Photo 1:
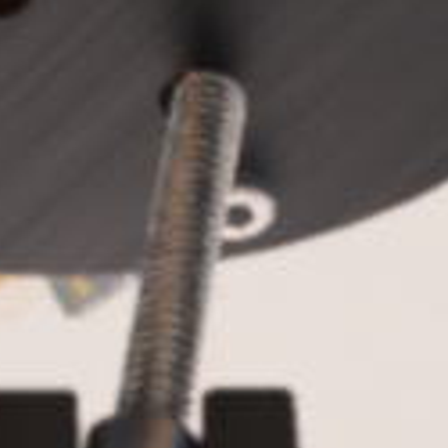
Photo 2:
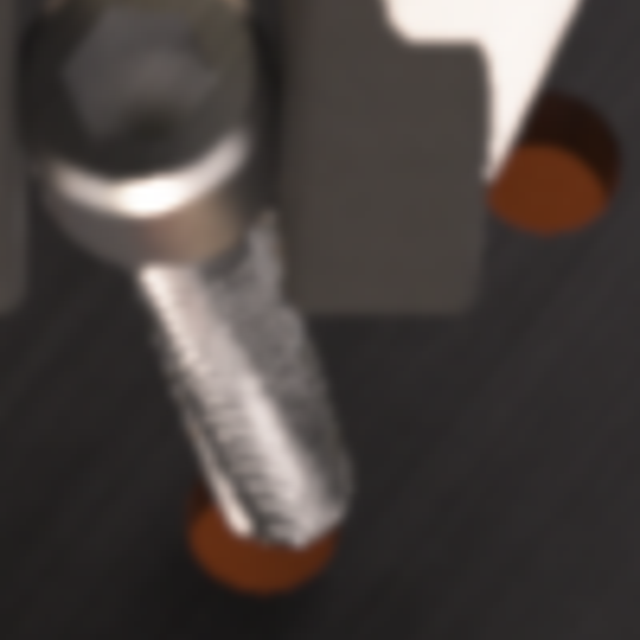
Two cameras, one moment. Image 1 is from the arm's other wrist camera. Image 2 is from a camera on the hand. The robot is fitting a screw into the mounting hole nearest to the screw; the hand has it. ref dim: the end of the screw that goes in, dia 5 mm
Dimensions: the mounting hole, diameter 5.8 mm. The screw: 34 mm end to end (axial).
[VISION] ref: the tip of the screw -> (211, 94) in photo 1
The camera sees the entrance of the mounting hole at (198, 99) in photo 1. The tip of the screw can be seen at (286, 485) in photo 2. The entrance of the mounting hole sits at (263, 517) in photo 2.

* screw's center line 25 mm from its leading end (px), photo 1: (157, 385)
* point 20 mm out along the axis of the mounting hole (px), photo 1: (204, 328)
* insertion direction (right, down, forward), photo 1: [0.00, -0.82, 0.58]
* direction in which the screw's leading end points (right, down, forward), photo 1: [0.15, -0.81, 0.57]
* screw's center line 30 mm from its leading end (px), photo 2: (162, 141)
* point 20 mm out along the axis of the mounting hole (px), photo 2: (281, 307)
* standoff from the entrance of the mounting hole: 0.5 mm
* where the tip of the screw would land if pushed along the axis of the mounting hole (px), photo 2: (285, 490)
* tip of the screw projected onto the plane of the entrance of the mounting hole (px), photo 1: (210, 89)
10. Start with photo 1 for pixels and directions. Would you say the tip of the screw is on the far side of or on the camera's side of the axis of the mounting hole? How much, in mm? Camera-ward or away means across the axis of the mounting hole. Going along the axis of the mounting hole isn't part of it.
camera's side, 1.0 mm
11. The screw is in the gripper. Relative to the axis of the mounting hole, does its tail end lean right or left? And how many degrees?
left, 9°
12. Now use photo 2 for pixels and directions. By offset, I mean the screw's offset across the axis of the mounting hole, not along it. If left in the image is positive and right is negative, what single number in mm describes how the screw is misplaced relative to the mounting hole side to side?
-0.7 mm
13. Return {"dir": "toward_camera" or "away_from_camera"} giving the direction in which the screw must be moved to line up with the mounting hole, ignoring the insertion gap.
{"dir": "toward_camera"}
